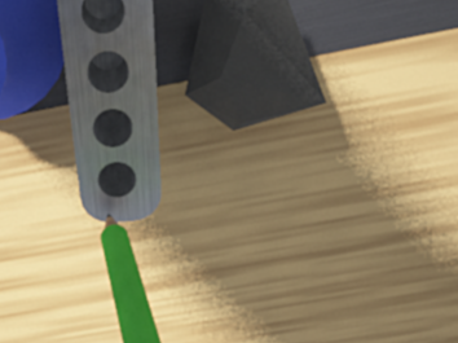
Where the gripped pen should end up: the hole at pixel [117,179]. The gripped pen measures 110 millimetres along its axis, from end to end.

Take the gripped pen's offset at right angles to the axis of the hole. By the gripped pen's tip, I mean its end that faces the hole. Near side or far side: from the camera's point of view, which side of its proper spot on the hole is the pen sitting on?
Far side
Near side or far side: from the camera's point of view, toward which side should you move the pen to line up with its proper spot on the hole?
Near side
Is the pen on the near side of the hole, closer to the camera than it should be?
No
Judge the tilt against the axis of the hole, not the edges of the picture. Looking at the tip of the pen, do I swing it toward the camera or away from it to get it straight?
Away
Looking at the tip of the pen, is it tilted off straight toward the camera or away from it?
Toward
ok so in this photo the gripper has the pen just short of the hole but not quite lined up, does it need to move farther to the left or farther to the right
farther to the right
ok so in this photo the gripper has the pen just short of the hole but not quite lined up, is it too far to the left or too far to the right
too far to the left
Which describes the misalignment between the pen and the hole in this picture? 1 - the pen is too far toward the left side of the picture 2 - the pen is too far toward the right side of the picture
1
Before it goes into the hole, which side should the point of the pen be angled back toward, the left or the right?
It should be angled back toward the right.
